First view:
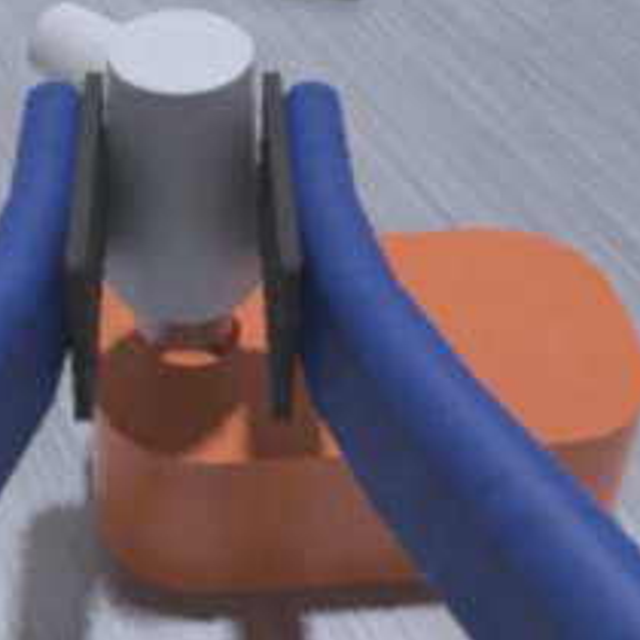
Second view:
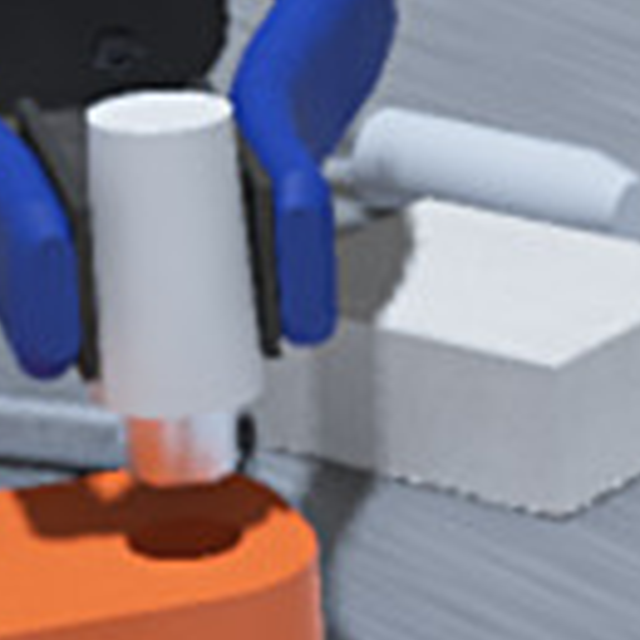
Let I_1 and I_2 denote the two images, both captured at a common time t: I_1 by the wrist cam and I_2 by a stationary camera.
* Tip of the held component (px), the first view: (184, 317)
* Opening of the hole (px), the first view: (190, 329)
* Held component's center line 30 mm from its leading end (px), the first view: (180, 88)
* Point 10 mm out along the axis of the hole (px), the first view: (191, 261)
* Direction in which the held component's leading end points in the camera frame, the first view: [0.01, 0.76, 0.64]
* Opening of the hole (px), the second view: (185, 539)
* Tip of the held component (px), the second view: (180, 466)
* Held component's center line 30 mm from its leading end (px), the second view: (162, 157)
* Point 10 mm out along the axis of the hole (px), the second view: (178, 439)
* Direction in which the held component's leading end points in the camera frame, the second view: [0.06, 0.94, 0.35]
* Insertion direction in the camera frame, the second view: [0.06, 0.92, 0.39]
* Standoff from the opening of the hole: 5.7 mm
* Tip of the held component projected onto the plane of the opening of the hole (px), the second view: (184, 522)
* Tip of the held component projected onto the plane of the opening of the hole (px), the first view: (184, 355)
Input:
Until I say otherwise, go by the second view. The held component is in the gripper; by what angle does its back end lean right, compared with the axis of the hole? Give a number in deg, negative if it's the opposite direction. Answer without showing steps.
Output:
0
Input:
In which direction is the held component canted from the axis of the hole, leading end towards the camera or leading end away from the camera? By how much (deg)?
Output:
Towards, 3°
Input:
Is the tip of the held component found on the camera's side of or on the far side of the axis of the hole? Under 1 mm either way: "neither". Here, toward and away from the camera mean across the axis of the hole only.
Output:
Far side
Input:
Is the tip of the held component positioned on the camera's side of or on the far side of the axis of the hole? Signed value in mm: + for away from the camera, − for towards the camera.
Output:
+4.1
